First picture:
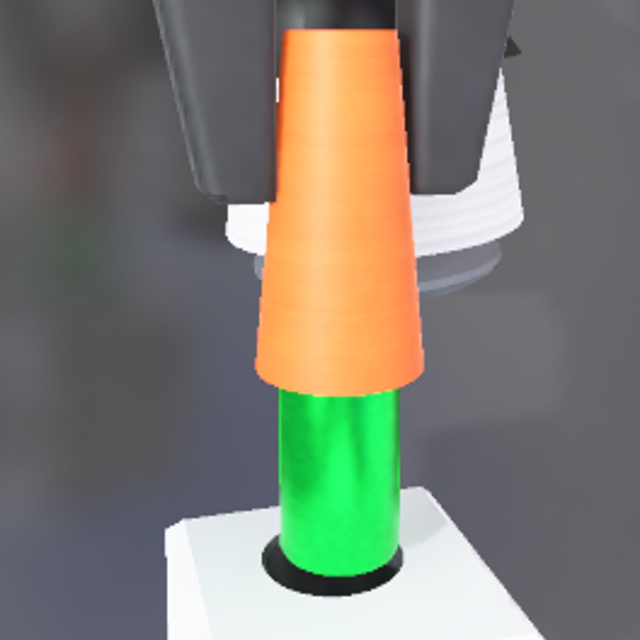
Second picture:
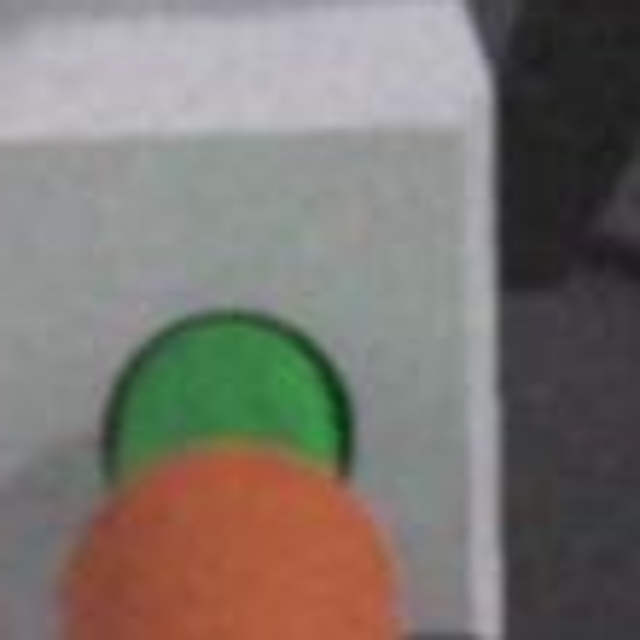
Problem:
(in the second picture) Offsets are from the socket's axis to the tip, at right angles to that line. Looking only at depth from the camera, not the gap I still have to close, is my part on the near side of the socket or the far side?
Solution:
It's on the near side.

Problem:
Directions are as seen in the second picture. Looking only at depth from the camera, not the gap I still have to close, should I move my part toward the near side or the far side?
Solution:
Toward the far side.

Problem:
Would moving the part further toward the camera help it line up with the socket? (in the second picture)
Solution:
No
